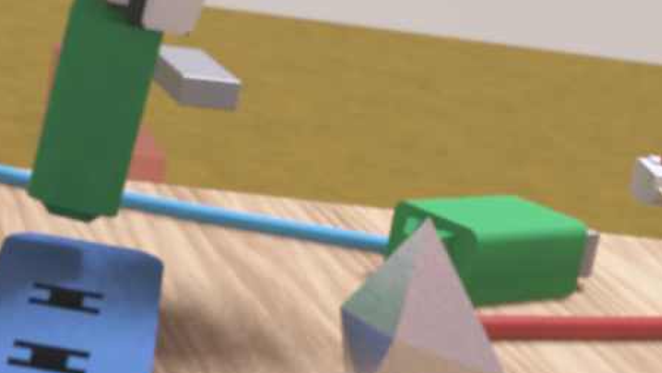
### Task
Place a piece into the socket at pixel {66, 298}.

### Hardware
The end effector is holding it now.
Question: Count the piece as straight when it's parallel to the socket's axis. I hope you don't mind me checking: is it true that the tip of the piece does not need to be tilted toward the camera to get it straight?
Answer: No
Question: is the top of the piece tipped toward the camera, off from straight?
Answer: yes
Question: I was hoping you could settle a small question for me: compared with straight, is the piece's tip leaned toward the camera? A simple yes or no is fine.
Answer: No
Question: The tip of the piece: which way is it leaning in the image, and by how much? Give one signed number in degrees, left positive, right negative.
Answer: 5°
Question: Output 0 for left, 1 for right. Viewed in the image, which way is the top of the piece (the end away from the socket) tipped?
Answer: 1
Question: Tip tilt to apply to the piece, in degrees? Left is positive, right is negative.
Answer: -5°
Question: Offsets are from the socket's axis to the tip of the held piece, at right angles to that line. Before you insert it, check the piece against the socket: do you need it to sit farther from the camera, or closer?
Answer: Closer
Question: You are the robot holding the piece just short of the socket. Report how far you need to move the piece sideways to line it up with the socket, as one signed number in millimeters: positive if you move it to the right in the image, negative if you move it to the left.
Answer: +2.2 mm
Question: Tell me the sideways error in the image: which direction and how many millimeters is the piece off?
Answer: Left, 2.2 mm
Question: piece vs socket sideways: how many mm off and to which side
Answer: 2.2 mm, left
